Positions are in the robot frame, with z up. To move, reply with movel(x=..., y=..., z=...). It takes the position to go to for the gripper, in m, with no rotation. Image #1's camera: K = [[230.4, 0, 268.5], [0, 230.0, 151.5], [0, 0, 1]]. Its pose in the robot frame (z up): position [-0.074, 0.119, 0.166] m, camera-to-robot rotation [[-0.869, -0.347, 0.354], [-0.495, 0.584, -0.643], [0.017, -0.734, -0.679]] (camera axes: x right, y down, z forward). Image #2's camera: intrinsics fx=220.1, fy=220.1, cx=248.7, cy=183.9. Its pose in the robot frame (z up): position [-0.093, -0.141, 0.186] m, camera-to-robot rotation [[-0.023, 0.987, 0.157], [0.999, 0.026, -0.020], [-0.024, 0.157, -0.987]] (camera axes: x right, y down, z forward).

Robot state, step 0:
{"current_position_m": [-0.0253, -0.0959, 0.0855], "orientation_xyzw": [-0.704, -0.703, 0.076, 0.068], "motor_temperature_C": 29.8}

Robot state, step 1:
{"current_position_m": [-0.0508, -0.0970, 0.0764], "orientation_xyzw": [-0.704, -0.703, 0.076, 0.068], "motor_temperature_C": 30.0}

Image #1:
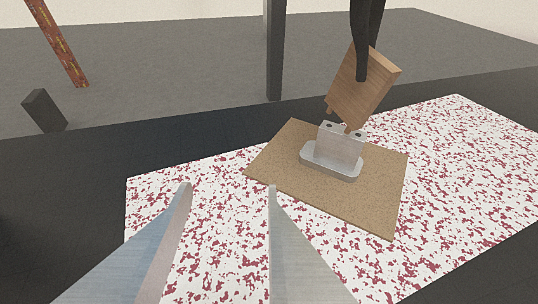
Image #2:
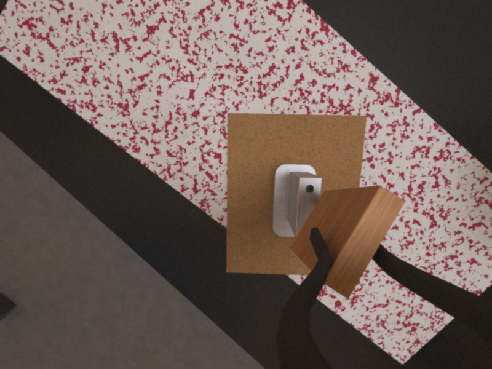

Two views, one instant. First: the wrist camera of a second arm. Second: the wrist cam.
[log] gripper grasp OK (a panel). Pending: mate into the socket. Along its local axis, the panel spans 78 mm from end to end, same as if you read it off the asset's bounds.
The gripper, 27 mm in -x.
movel(x=-0.0778, y=-0.0970, z=0.0764)
